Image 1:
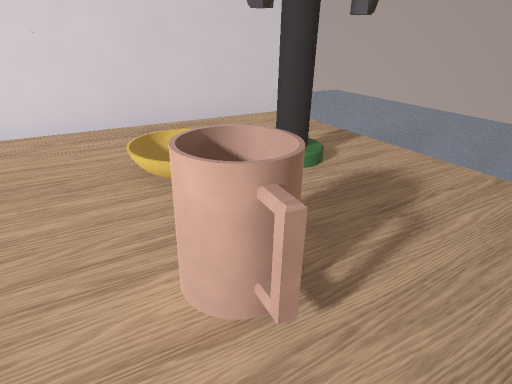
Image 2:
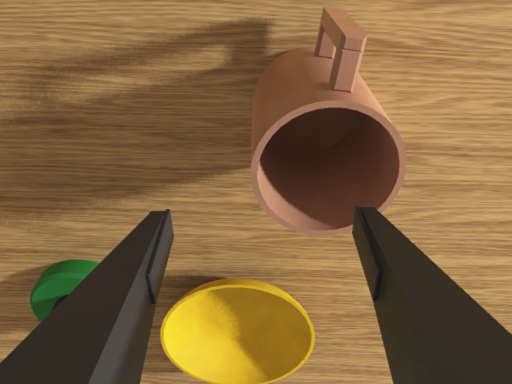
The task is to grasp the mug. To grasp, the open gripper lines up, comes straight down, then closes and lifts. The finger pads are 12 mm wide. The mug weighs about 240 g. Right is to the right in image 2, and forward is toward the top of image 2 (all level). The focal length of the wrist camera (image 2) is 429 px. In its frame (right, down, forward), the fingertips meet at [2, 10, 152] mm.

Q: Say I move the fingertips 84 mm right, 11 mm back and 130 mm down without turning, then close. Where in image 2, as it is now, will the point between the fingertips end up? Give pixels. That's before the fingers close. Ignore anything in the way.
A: [395, 111]

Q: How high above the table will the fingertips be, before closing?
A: 40 mm

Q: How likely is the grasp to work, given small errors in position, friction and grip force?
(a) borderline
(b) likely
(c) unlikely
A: b

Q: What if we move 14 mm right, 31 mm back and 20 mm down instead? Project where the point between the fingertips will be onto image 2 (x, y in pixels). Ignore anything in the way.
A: [294, 252]

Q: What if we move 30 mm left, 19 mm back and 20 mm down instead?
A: [190, 230]
